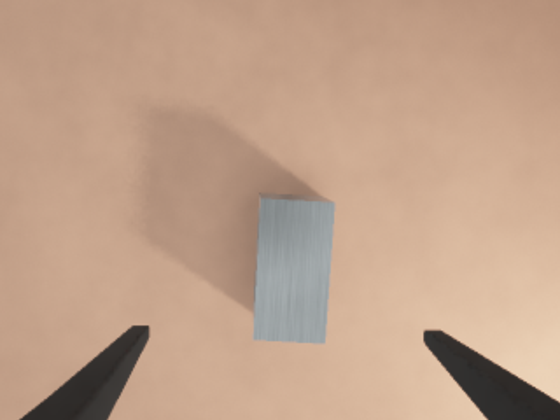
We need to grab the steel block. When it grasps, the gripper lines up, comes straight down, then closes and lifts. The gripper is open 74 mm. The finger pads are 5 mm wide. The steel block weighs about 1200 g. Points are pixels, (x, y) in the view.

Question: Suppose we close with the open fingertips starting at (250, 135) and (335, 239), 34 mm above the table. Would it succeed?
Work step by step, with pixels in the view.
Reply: Way in: clear.
The fingers overlap it by 16 mm from their tips.
They meet a corner or a slope.
That's too steep for friction to hold.
Answer: No
